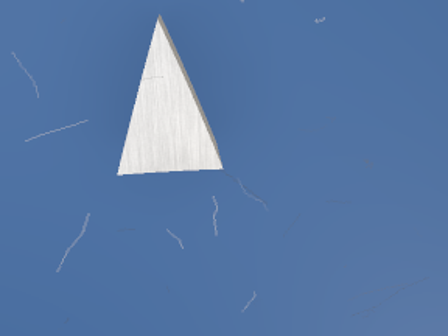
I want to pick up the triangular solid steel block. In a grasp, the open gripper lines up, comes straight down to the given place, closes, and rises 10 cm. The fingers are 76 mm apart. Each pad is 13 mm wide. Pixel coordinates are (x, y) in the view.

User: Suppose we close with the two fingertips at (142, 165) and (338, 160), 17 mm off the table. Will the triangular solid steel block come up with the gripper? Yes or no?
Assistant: No
